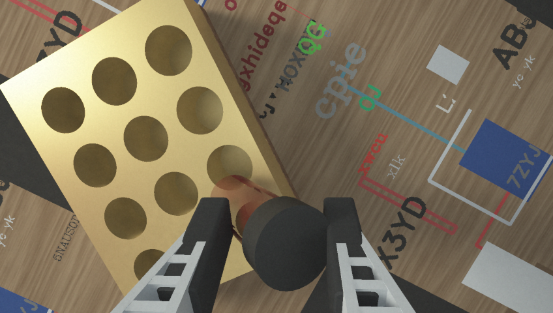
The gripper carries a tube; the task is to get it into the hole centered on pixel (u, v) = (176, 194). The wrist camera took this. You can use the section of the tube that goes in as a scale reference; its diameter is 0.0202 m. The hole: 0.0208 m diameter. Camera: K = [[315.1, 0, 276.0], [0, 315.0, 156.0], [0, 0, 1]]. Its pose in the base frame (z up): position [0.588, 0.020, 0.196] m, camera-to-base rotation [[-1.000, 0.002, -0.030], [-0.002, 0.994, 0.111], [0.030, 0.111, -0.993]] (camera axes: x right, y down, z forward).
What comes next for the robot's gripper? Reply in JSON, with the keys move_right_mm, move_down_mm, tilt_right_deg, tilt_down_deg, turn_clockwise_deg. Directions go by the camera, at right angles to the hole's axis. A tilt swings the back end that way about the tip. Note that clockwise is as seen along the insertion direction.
{"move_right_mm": -27.5, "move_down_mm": 0.7, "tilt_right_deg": -30, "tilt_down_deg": 1, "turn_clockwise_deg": 0}

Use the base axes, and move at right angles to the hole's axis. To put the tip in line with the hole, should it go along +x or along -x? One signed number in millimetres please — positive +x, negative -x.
27

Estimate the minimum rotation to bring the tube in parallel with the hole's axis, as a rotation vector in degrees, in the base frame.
[-1, 30, -1]

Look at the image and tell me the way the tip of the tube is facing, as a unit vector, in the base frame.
[0.40, -0.03, -0.92]

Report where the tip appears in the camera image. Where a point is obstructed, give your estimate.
(232, 197)

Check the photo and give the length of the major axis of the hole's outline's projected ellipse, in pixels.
46

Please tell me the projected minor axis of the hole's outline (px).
42

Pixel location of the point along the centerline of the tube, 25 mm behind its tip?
(253, 214)

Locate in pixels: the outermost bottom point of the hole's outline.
(177, 215)

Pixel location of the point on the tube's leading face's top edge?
(232, 176)

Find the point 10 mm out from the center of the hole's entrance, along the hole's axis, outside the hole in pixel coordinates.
(166, 200)

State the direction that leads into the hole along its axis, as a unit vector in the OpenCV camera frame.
[0.08, -0.16, 0.98]

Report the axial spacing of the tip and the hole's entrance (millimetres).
6

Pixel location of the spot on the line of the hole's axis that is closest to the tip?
(171, 197)

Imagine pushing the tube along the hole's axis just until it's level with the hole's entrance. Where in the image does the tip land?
(235, 193)

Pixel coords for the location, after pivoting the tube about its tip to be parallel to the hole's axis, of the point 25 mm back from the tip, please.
(217, 217)
